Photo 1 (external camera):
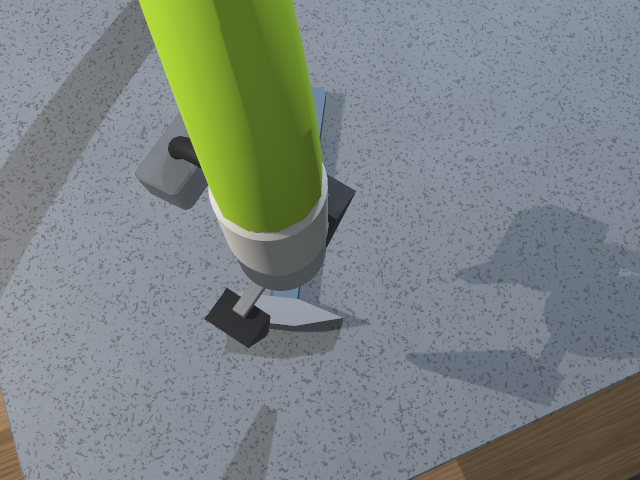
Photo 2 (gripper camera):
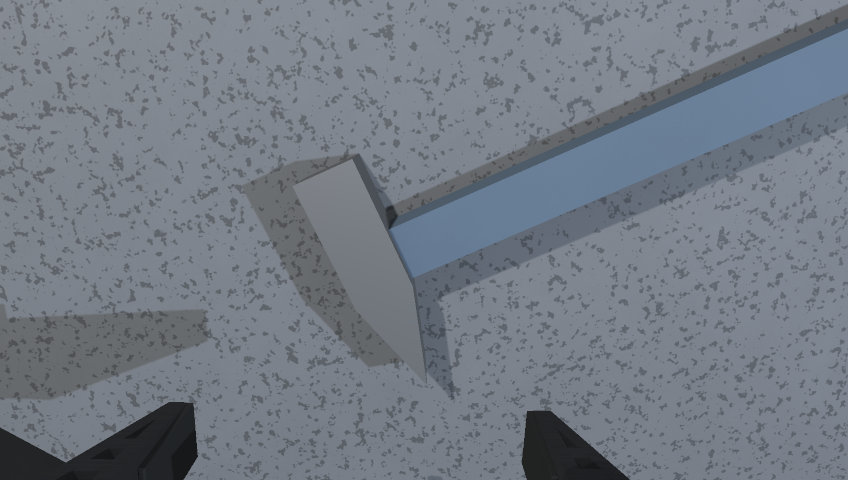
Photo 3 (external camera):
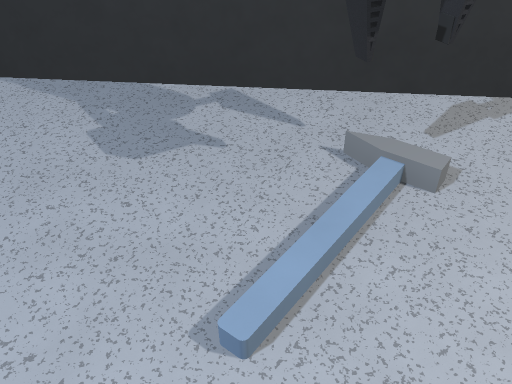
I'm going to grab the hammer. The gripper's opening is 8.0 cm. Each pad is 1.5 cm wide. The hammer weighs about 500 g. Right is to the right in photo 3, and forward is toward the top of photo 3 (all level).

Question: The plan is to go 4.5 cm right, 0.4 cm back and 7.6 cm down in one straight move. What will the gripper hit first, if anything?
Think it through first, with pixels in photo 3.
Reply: Path of the gripper's tip: (405, 49) to (439, 131)
Height above the table: 11.8 cm to 4.2 cm
Nothing is in the way.
Answer: Nothing
